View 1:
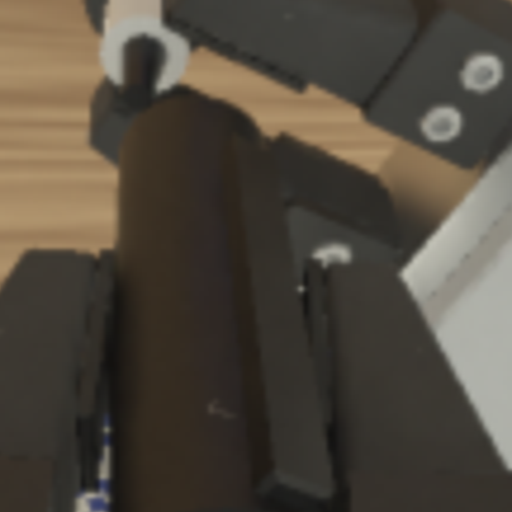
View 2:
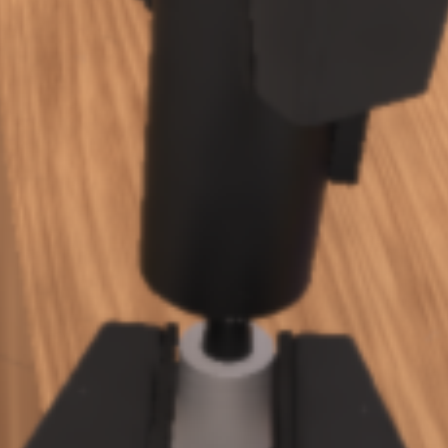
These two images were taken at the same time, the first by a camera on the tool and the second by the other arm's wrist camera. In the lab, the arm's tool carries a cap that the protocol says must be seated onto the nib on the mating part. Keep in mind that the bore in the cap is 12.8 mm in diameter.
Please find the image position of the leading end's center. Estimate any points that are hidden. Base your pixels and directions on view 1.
[193, 158]
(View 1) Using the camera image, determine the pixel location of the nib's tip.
[137, 97]
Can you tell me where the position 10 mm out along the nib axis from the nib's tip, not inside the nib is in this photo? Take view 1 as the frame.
[129, 145]
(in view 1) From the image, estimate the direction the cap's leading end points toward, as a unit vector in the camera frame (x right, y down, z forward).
[-0.06, -0.41, 0.91]
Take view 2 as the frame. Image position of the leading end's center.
[225, 267]
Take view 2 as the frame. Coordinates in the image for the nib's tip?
[231, 268]
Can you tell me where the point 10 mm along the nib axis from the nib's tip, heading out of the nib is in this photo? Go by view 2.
[237, 180]
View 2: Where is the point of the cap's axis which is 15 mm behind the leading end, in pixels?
[240, 120]
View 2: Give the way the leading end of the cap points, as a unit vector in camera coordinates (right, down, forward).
[-0.09, 0.86, 0.49]
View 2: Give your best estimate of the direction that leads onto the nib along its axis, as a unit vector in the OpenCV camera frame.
[-0.05, 0.89, 0.45]
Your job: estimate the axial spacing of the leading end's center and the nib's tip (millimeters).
5 mm
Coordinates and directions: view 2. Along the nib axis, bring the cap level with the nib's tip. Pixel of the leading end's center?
[222, 313]
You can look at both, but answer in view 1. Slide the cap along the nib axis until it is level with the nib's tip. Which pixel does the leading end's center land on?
[195, 133]
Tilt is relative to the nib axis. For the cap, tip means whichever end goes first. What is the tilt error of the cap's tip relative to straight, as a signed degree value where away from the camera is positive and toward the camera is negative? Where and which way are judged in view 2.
+3°
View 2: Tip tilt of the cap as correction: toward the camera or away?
As correction, the tip should be tilted 3° toward the camera.
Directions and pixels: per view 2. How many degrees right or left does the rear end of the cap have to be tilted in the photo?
2° left.
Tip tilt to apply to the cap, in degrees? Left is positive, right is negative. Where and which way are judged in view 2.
-2°
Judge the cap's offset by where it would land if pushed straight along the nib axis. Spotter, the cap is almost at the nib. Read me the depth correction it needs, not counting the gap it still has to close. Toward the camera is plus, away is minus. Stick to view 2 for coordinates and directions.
-8 mm
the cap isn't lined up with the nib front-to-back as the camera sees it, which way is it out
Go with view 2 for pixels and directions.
forward, toward the camera
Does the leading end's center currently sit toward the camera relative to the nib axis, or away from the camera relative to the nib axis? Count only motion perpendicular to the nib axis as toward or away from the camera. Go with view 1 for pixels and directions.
away
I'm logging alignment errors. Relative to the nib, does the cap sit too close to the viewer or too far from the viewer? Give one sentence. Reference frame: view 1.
It sits too far from the viewer.
